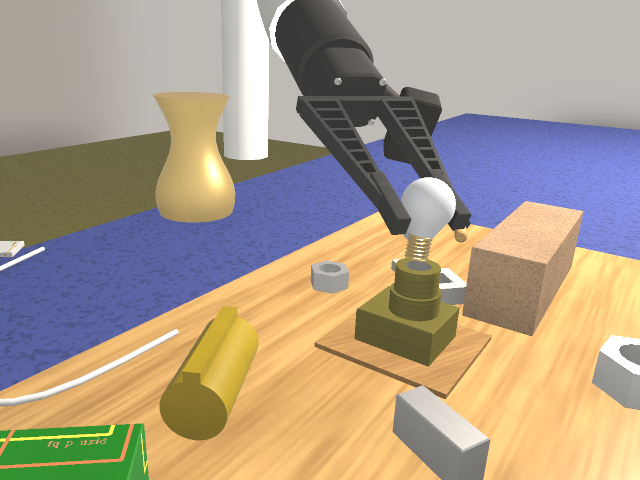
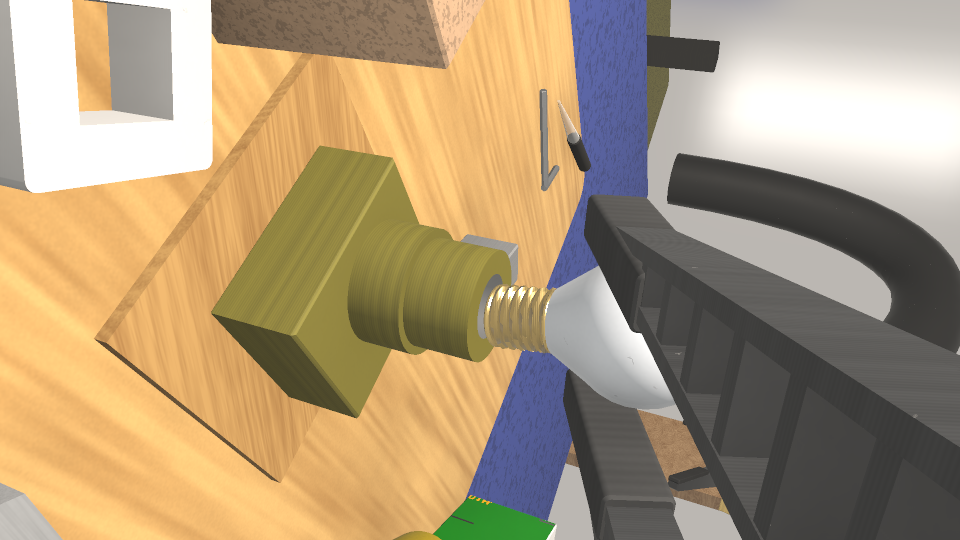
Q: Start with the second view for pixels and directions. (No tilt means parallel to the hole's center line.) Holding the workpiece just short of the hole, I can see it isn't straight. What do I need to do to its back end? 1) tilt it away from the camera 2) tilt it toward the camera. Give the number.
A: 1

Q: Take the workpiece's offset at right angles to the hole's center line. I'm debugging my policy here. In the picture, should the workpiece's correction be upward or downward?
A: Upward

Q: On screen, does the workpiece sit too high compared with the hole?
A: No

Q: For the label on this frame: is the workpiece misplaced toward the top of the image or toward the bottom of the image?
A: Bottom

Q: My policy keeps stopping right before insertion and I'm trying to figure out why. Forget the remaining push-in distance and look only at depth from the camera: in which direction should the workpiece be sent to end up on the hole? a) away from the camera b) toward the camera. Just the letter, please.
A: a

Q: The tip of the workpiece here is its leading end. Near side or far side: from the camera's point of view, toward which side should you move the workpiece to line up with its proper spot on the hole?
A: Far side

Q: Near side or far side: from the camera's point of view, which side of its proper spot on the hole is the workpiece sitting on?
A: Near side

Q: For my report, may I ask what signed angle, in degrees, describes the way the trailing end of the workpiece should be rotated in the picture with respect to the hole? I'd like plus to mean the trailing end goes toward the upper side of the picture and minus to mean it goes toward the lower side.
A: -7°
